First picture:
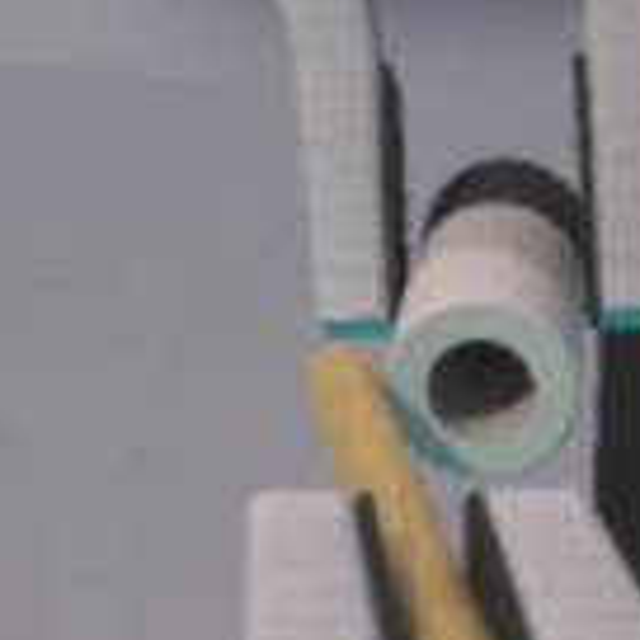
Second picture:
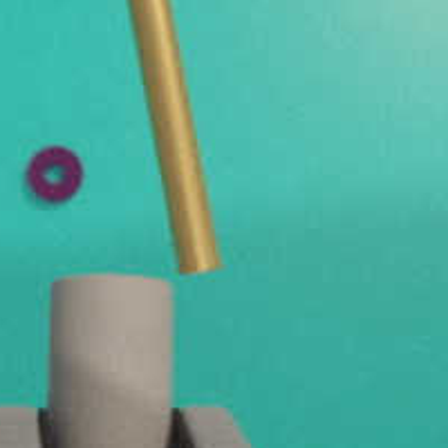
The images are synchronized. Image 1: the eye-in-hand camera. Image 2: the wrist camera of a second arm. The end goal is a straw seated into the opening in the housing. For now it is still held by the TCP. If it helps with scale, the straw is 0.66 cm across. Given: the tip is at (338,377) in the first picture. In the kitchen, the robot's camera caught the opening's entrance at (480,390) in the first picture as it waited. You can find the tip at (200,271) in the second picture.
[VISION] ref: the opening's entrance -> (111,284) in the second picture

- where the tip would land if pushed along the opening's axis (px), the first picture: (341,369)
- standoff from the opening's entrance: 2.1 mm
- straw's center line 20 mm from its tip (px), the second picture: (175,143)
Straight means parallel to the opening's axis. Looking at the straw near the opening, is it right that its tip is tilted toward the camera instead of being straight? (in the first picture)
No
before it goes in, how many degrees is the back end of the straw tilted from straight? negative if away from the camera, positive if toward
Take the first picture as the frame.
+9°
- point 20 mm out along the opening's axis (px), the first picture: (467,472)
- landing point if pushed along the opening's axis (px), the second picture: (200,285)
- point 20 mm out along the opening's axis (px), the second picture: (113,158)
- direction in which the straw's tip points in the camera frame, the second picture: [0.17, 0.98, -0.08]
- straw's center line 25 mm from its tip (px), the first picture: (365,447)
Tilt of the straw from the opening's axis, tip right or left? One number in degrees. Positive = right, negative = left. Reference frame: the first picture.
-10
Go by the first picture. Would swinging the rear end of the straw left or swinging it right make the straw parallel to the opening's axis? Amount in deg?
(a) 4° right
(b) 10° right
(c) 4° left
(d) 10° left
d
